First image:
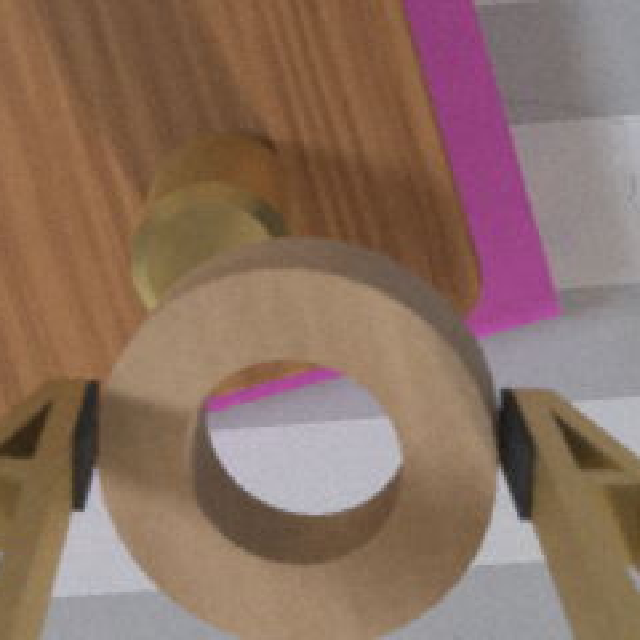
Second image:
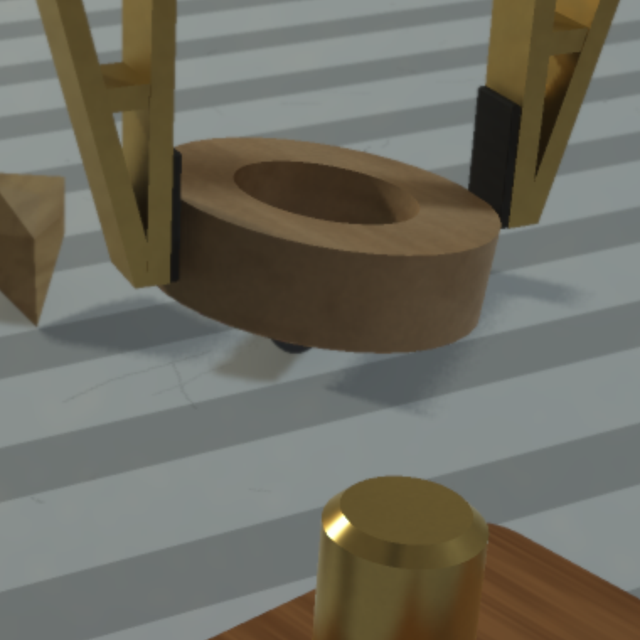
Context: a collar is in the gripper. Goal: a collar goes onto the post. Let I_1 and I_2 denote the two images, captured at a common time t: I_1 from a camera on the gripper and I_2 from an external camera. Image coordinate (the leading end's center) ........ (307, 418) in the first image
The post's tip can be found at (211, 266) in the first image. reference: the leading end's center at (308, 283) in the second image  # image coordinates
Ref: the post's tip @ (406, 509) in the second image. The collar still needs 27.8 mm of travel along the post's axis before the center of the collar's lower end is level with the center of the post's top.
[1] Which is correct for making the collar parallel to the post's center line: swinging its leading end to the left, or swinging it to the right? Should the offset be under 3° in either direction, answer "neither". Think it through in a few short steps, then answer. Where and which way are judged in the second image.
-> Leading end at (308, 283)
10 mm back along its center line: (324, 200)
If it were straight, that would be at (313, 201)
The difference has a component of 10.2 px to the right
At about 9.08 px/mm, that's 10.2 / 9.08 = 1.1 mm
Its back end leans asin(1.1 / 10) = 6° that way, so its leading end points to the left
Final answer: right

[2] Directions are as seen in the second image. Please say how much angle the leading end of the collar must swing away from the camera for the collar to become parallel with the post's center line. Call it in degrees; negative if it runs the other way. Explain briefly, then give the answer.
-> Leading end at (308, 283)
10 mm back along its center line: (324, 200)
If it were straight, that would be at (313, 201)
The difference has a component of 2.4 px further from the camera
At about 3.29 px/mm, that's 2.4 / 3.29 = 0.7 mm
Its back end leans asin(0.7 / 10) = 4° that way, so its leading end points nearer to the camera
Final answer: +4

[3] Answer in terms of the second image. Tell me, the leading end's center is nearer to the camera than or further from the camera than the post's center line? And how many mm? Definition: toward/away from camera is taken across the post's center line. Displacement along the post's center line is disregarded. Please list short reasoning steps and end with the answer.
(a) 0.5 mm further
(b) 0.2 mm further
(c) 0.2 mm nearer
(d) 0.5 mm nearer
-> The second image: leading end at (308, 283), post at (406, 509)
The first image: leading end at (307, 418), post at (211, 266)
Let g be the gap along the axis, d the offset away from the second image's camera, and s the offset to the right in the second image
s ≈ -13.3 mm
In the second image it looks 24.0 mm out along the axis: 0.86 g + 0.51 d + 0.02 s = 24.0
In the first image it looks 13.5 mm out along the axis: 0.3 g + 0.89 d - 0.35 s = 13.5
Solving: g = 27.9 mm, d = 0.5 mm
Final answer: a

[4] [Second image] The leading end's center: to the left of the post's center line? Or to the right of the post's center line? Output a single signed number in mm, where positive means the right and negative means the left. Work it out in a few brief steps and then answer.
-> Leading end at (308, 283), post at (406, 509)
Gap along the axis ≈ 27.8 mm
Pushed straight on, it lands at (293, 494)
Its miss has a component of 113.7 px to the left
Scale that way ≈ 8.54 px/mm
Offset = 113.7 / 8.54 = 13.3 mm
Final answer: -13.3
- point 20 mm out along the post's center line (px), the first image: (202, 322)
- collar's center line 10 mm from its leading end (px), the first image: (294, 458)
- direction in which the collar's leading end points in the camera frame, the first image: [0.17, -0.20, 0.96]
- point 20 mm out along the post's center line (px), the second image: (421, 358)
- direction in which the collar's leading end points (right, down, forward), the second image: [-0.13, 0.92, 0.36]
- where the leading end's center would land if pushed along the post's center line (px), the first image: (305, 327)

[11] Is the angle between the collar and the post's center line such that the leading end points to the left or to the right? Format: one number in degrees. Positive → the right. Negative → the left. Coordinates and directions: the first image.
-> +8
